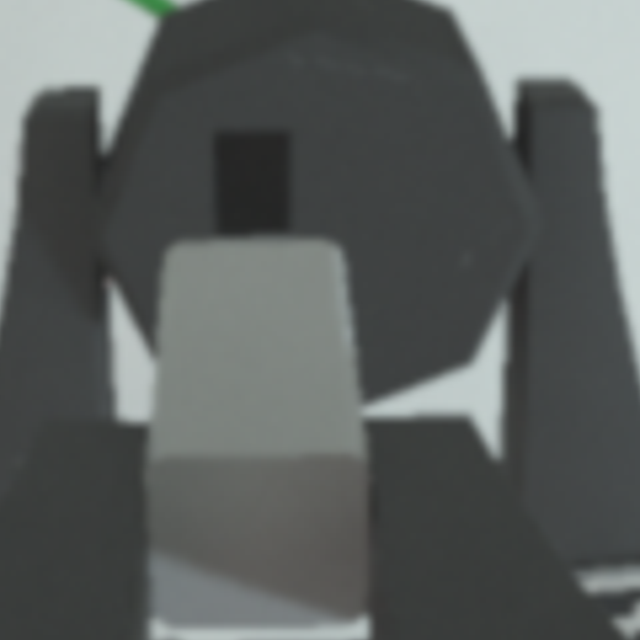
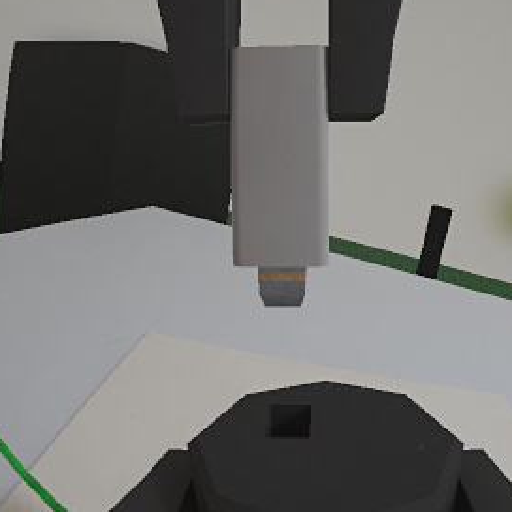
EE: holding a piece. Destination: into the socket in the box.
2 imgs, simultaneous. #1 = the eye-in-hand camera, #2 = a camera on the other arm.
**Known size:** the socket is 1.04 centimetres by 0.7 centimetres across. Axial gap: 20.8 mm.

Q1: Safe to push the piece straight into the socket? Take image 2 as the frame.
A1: Yes. It's lined up and straight, so slide it straight in.
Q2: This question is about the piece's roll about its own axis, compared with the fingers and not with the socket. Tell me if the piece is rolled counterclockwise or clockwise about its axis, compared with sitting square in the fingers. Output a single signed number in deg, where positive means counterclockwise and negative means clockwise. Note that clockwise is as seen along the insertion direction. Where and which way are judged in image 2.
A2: 0
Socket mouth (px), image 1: (252, 184)
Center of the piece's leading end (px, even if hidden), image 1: (253, 284)
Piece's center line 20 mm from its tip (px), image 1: (256, 415)
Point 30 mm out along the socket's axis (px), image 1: (254, 339)
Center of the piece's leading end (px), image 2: (284, 298)
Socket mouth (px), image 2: (288, 420)
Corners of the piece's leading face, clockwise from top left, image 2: (270, 290), (303, 290), (300, 306), (264, 306)
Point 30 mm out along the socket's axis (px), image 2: (283, 235)
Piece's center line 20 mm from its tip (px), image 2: (282, 159)
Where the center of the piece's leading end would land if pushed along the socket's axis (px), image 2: (288, 420)
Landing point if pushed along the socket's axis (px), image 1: (252, 184)
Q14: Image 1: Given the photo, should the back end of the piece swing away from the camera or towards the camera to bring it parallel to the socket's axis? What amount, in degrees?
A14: 0°
